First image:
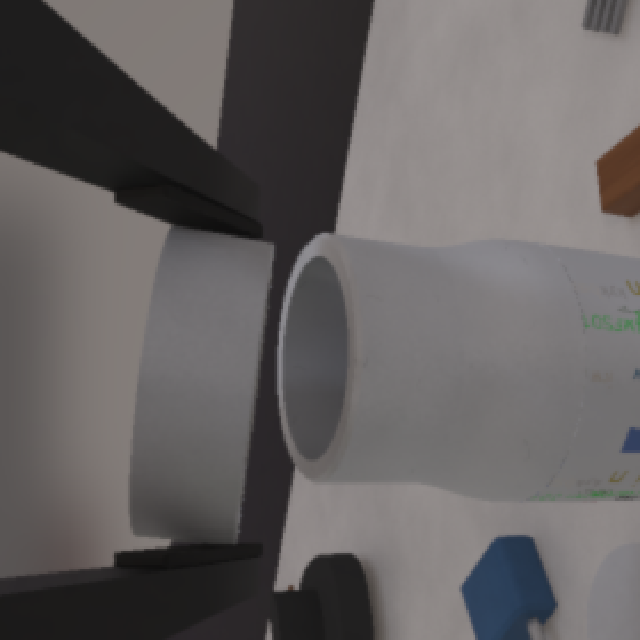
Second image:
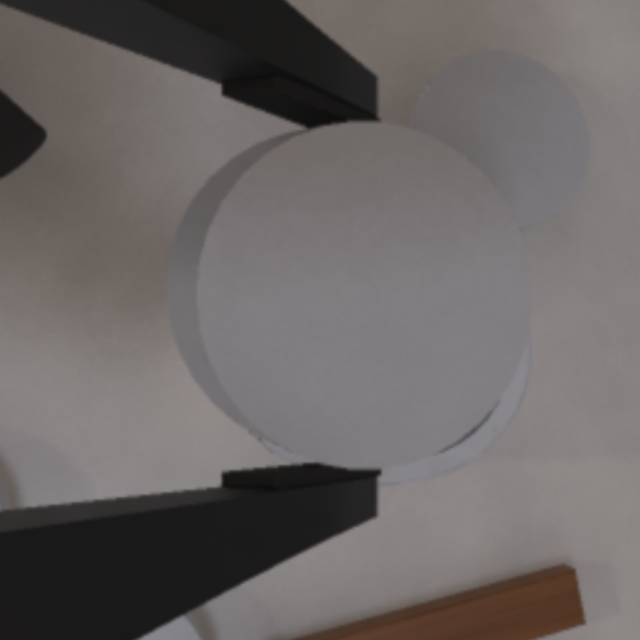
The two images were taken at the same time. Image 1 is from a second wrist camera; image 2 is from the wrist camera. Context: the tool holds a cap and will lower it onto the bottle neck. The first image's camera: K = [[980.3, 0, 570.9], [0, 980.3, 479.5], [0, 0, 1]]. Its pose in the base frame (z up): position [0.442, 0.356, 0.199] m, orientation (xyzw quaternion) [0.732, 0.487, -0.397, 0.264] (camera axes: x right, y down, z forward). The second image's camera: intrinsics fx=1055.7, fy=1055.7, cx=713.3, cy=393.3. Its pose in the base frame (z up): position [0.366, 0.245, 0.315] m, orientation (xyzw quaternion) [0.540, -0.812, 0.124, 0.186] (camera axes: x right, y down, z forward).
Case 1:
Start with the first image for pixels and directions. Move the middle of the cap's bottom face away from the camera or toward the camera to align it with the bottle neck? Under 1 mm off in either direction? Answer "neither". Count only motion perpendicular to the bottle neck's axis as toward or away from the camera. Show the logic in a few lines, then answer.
Leading end at [255, 396], bottle neck at [312, 359]
Gap along the axis ≈ 12.2 mm
Pushed straight on, it lands at [334, 399]
Its miss has a component of 23.4 px toward the camera
Scale that way ≈ 2.05 px/mm
Offset = 23.4 / 2.05 = 11.4 mm
Answer: away
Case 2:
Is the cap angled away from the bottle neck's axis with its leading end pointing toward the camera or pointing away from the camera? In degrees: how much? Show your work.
If it were straight, the cap would be seen about 75° from end-on
It's seen about 90° from end-on
Its rear end leans 90 - 75 = 15° away from the camera, so its leading end points toward the camera
Answer: toward, 15°
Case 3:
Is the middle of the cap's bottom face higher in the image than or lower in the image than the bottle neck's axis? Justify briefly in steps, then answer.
Leading end at [255, 396], bottle neck at [312, 359]
Gap along the axis ≈ 12.2 mm
Pushed straight on, it lands at [334, 399]
Its miss has a component of 39.0 px down in the image
Scale that way ≈ 6.2 px/mm
Offset = 39.0 / 6.2 = 6.3 mm
Answer: lower
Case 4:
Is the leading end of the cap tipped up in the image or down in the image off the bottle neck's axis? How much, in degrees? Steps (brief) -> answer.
Leading end at [255, 396]
10 mm back along its center line: [184, 385]
If it were straight, that would be at [185, 392]
The difference has a component of 6.5 px up in the image
At about 6.86 px/mm, that's 6.5 / 6.86 = 0.9 mm
Its rear end leans asin(0.9 / 10) = 5° that way, so its leading end points down in the image
Answer: down, 5°
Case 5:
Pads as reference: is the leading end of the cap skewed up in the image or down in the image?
down
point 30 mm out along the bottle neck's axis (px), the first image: [115, 345]
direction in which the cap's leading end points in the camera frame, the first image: [0.94, 0.12, 0.31]
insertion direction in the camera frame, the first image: [0.84, 0.00, 0.55]
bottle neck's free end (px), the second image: [404, 351]
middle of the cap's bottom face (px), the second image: [341, 293]
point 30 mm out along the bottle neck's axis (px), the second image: [444, 342]
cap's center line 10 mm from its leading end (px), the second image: [370, 297]
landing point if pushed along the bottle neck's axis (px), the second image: [332, 300]
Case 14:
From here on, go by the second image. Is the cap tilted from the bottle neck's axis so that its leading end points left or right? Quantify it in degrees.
left, 15°
